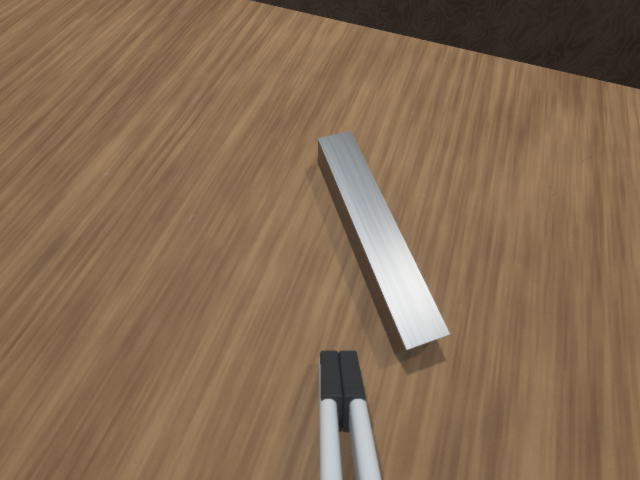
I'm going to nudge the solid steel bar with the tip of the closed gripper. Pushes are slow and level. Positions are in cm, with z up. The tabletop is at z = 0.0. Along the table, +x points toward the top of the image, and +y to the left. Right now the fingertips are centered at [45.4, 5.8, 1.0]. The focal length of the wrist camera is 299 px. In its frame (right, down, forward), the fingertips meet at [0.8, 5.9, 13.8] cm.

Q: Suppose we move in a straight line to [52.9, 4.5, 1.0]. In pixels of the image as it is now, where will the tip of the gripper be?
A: [358, 223]

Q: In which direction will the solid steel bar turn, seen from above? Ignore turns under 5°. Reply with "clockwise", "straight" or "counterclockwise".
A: straight

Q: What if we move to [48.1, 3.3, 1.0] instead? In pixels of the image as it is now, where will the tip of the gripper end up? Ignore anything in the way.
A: [387, 308]

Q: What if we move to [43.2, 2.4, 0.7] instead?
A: [415, 421]

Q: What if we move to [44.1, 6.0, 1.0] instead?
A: [334, 399]
